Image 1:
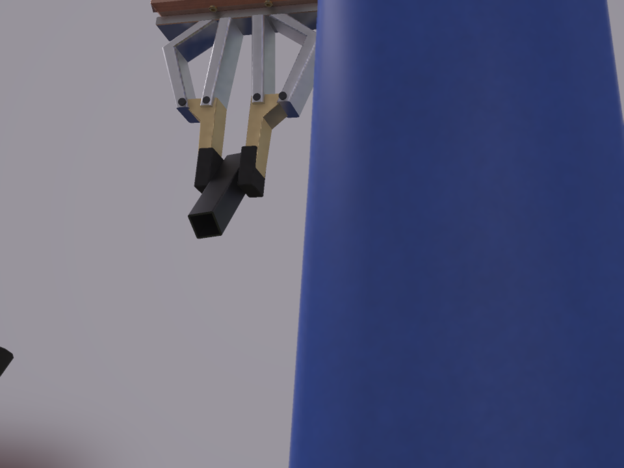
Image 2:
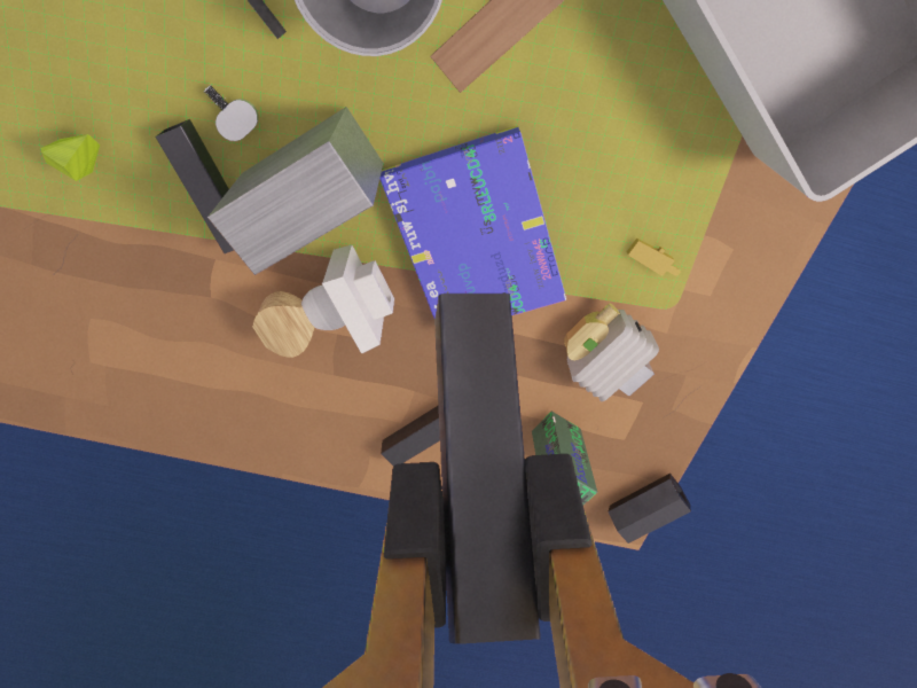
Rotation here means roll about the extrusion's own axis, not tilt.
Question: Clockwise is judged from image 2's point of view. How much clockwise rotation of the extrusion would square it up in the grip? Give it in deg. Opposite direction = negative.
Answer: -8

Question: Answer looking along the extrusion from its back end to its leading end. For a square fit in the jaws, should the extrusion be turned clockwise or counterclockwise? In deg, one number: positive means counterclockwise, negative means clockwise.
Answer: 8

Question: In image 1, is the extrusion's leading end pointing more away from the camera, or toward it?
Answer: Toward

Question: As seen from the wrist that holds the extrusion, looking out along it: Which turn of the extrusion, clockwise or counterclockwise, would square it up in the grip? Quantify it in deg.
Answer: 8° counterclockwise

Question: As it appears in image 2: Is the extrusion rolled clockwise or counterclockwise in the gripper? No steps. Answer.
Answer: Clockwise
